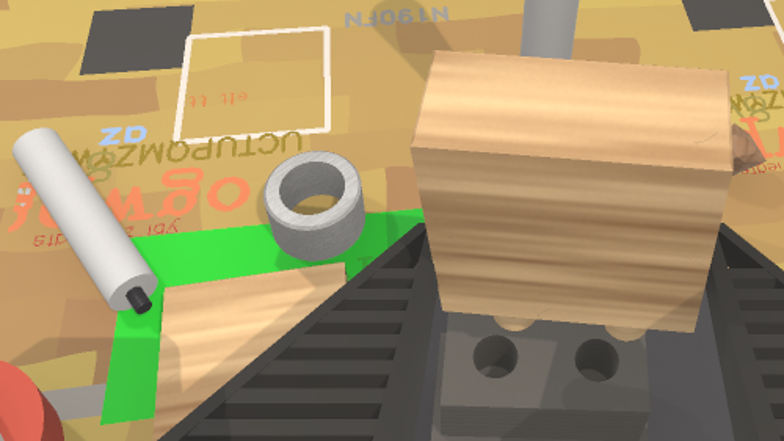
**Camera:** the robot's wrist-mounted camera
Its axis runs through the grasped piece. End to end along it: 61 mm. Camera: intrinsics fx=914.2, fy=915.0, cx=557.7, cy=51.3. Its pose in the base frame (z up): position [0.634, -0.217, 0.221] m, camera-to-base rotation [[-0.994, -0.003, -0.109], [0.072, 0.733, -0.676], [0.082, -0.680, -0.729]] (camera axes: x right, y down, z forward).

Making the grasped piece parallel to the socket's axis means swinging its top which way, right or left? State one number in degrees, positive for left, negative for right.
-5
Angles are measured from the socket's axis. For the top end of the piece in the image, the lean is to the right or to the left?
left
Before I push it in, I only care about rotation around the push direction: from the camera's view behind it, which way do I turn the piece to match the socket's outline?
Counterclockwise
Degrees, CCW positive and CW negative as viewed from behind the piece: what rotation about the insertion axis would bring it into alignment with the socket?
5°
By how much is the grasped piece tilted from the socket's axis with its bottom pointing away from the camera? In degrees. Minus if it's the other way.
1
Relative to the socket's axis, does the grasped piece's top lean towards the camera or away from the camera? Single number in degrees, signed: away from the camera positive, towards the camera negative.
-1
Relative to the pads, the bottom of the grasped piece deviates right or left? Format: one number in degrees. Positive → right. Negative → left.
0
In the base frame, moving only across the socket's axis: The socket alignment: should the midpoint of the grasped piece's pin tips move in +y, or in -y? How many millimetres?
1.0 mm -y
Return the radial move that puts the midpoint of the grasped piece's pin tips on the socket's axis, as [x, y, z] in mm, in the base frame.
[2.9, -1.0, 0.0]
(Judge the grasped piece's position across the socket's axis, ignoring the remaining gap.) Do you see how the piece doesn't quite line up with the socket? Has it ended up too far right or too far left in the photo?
It's ended up too far right.
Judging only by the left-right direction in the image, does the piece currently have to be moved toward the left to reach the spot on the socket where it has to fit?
Yes
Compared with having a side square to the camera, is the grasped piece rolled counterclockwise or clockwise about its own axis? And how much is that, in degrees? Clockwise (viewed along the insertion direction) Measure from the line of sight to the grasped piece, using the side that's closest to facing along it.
4° clockwise
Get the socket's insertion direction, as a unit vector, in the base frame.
[0.00, 0.00, -1.00]
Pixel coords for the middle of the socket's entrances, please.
(546, 358)
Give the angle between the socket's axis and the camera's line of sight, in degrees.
25
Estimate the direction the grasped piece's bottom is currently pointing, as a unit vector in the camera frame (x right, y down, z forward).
[0.00, 0.67, 0.74]
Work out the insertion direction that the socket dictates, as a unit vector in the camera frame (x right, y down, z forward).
[-0.08, 0.68, 0.73]
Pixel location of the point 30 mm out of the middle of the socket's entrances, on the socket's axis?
(558, 284)
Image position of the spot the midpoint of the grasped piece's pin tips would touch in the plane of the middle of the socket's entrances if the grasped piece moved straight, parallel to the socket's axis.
(561, 362)
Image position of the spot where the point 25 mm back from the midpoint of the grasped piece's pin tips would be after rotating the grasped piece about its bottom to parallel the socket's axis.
(584, 244)
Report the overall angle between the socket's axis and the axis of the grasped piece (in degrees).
5
